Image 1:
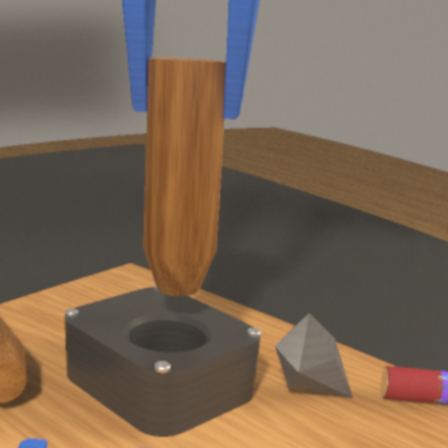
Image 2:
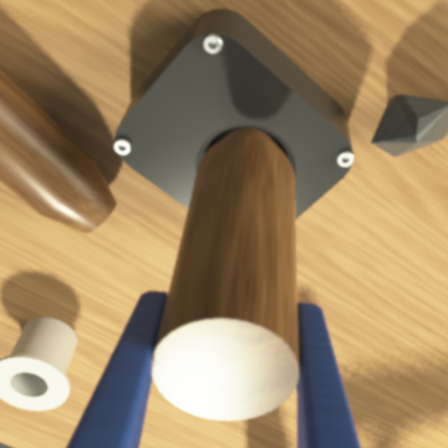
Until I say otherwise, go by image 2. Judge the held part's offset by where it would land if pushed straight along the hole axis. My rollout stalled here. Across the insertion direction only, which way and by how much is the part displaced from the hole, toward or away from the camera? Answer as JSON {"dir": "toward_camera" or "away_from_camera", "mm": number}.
{"dir": "toward_camera", "mm": 14}
